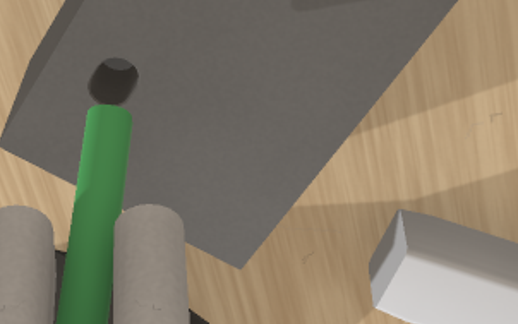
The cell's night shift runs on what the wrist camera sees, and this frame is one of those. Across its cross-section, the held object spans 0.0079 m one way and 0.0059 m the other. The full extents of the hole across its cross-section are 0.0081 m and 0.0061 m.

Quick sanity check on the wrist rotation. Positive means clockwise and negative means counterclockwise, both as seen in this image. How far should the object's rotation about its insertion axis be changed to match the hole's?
27.2°
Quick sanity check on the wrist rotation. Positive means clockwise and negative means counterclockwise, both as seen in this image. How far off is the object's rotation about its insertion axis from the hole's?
-27.2°
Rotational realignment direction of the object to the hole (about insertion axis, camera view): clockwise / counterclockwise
clockwise
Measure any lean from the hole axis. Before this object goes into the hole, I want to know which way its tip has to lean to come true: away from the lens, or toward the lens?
Away from the lens
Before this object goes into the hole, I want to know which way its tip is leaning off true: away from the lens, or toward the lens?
Toward the lens
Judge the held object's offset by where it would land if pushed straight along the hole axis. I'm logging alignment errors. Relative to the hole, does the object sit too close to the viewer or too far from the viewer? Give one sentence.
It sits too close to the viewer.
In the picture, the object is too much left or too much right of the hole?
Too much right
